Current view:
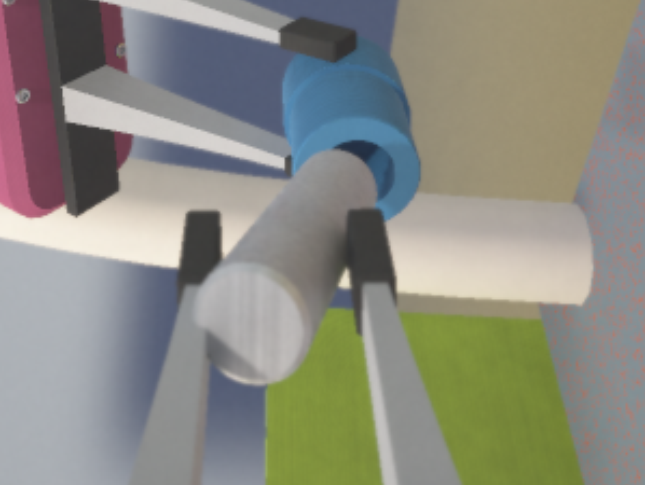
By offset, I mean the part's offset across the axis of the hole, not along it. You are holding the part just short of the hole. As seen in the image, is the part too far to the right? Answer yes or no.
No
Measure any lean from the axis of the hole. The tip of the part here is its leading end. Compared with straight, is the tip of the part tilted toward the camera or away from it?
The tip is tilted 18° away from the camera.
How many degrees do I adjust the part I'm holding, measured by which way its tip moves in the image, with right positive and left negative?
-12°
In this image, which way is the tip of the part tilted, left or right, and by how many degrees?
Right, 12 degrees
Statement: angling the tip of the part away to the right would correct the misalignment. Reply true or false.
false
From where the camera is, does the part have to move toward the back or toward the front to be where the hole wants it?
back
